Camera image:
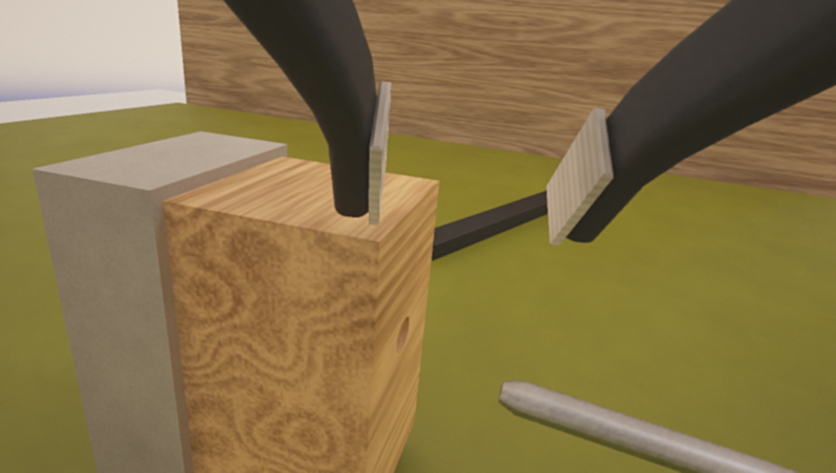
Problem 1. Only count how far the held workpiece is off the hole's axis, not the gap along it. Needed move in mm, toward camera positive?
4.7 mm
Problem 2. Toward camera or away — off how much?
4.7 mm away from the camera.
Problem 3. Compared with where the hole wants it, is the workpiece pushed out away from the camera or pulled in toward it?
Pushed out
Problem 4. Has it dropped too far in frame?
Yes
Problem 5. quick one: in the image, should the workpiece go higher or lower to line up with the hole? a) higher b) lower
a
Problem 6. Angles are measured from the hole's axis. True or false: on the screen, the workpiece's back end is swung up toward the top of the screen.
False
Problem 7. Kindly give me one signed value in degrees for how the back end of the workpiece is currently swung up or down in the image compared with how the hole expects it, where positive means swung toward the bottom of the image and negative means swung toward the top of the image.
+5°
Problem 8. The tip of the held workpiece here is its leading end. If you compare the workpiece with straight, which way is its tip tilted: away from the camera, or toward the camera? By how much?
Toward the camera, 3 degrees
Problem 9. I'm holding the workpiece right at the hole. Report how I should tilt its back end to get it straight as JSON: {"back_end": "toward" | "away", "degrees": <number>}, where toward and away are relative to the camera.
{"back_end": "toward", "degrees": 3}
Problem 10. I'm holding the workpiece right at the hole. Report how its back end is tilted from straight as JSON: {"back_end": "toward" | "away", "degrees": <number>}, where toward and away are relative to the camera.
{"back_end": "away", "degrees": 3}
